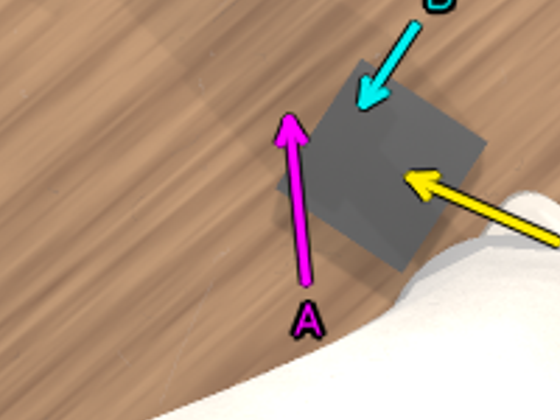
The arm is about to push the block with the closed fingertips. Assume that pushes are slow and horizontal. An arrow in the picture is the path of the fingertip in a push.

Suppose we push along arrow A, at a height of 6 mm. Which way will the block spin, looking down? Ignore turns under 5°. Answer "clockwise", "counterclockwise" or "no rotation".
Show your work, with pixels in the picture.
The push goes from (306, 282) to (289, 119).
In the picture, it goes mostly up.
The center of mass is at (382, 163).
The push's line passes left of the center of mass.
Pushing up, left of the center of mass, turns it clockwise.
Answer: clockwise
